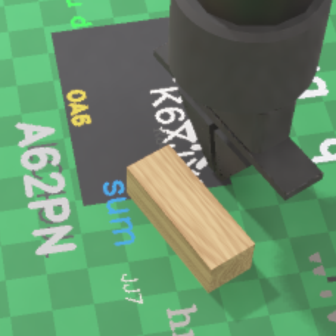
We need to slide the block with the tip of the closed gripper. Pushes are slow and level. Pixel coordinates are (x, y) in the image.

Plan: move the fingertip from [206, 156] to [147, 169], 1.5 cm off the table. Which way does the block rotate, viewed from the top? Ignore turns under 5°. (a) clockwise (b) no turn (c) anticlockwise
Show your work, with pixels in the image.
In the image, it goes mostly left.
The center of mass is at [188, 217].
The push's line passes above the center of mass.
Pushing left, above the center of mass, turns it counterclockwise.
Answer: c
